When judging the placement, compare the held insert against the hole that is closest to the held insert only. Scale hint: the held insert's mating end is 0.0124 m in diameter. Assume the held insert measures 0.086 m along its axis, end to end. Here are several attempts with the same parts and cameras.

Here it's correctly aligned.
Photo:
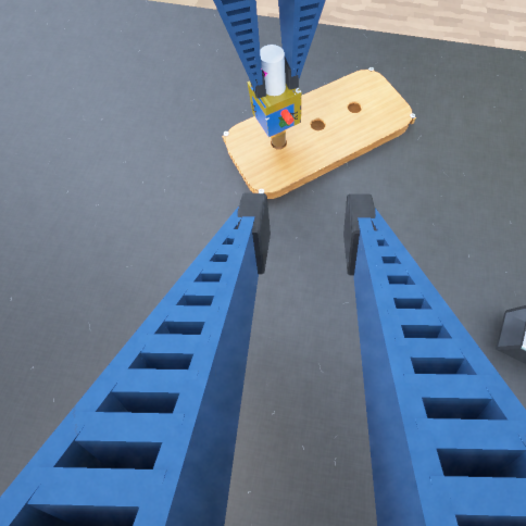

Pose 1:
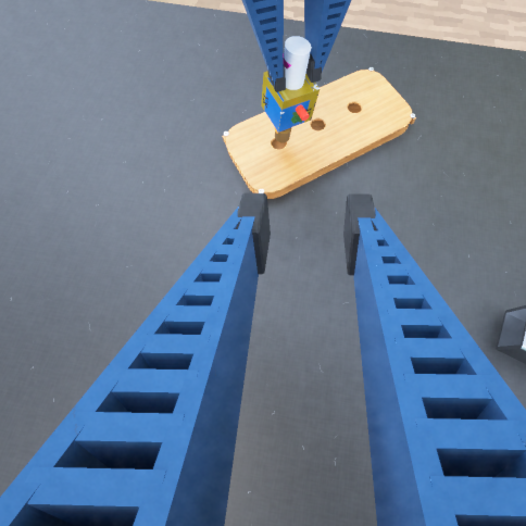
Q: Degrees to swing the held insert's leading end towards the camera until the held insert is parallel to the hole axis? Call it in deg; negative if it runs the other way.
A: 1
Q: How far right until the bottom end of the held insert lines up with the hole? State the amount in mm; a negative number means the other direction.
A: -3.0
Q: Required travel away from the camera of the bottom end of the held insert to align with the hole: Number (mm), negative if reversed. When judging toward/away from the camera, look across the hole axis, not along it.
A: 2.8
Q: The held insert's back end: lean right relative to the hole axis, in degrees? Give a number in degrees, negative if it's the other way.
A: 8
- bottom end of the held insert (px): [282, 136]

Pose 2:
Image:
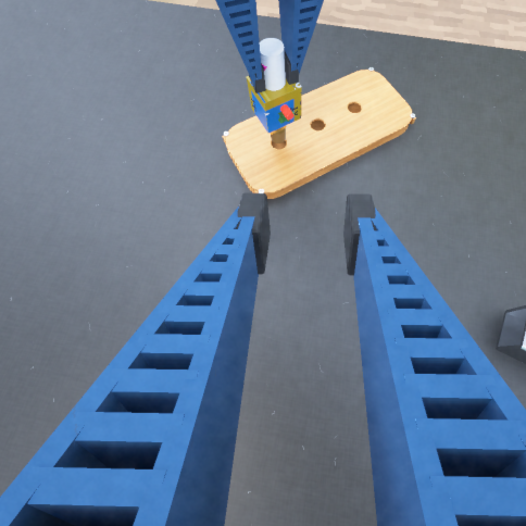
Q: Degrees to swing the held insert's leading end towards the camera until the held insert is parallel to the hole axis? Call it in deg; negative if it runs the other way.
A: 0
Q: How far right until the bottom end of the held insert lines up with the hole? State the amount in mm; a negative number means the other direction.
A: 0.0
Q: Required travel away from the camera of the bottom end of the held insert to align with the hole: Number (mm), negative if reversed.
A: 0.0
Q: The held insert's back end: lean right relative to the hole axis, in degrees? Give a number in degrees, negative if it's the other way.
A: 0
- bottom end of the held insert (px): [278, 137]
